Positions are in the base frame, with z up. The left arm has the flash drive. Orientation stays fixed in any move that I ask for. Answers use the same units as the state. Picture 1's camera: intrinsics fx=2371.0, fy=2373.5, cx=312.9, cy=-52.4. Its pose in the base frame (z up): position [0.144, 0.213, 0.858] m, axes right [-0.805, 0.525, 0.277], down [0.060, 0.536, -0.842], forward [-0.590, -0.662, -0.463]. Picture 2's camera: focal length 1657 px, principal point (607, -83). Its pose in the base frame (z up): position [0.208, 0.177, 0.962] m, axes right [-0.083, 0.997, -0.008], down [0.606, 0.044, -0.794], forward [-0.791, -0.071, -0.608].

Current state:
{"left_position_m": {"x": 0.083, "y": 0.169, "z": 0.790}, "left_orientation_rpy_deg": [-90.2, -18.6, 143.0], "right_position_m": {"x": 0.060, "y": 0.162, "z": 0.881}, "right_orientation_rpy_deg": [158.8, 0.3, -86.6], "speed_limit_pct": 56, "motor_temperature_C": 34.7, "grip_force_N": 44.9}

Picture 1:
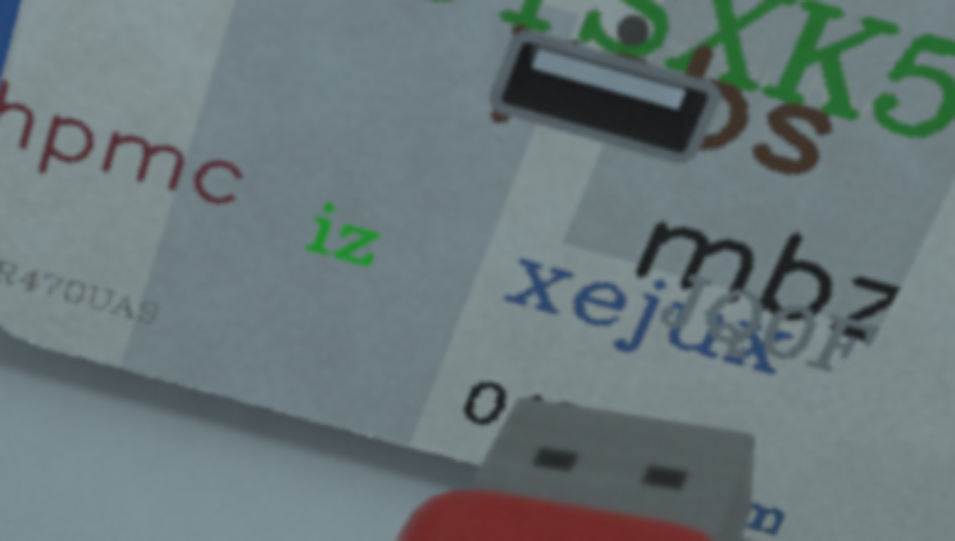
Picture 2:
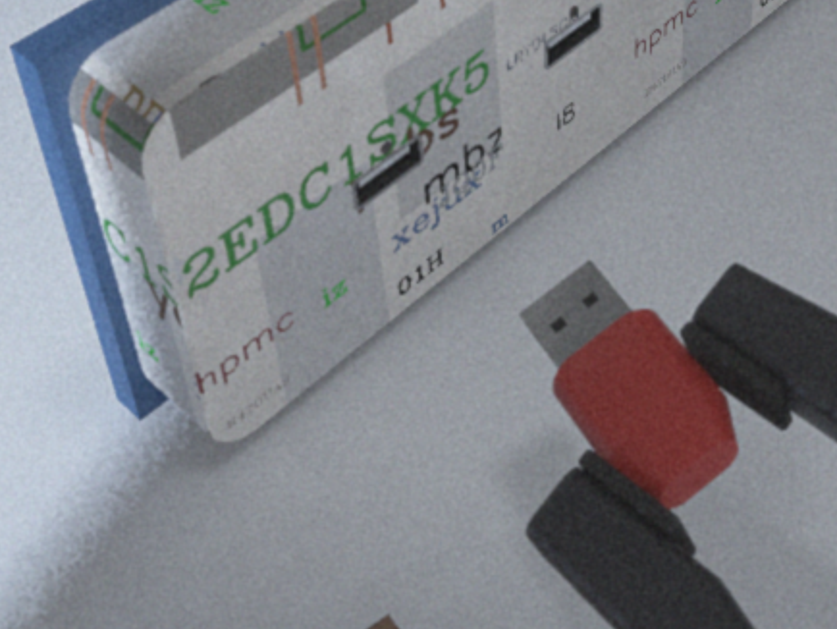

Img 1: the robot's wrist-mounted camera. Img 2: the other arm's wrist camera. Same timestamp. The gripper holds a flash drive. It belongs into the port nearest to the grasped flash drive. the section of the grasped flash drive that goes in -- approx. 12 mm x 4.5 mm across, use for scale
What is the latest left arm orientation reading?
[-90.2, -18.6, 143.0]

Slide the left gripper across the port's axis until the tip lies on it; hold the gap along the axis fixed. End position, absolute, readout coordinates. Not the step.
{"x": 0.083, "y": 0.169, "z": 0.790}

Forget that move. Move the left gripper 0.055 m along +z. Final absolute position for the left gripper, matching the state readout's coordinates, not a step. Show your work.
Now at {"x": 0.083, "y": 0.169, "z": 0.790}
Move by {"x": 0.000, "y": 0.000, "z": 0.055}
x: 0.083 + 0.000 = 0.083
y: 0.169 + 0.000 = 0.169
z: 0.790 + 0.055 = 0.845
=> {"x": 0.083, "y": 0.169, "z": 0.845}
